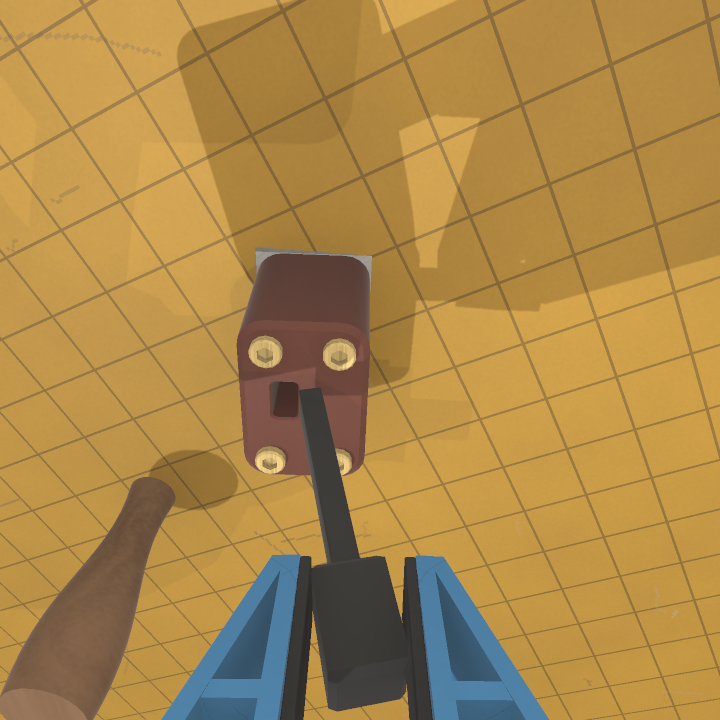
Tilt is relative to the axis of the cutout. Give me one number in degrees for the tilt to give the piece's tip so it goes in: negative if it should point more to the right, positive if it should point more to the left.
-13°
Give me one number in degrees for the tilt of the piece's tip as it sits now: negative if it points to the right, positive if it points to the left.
+13°
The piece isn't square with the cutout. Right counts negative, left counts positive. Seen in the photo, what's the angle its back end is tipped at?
-13°
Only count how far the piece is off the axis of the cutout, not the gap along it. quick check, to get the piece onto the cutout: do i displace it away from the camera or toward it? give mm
away from the camera, 4.8 mm
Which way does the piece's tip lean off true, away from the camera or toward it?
Toward
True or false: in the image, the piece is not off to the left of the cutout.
True
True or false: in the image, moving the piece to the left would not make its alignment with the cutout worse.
True
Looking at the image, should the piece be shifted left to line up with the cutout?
Yes
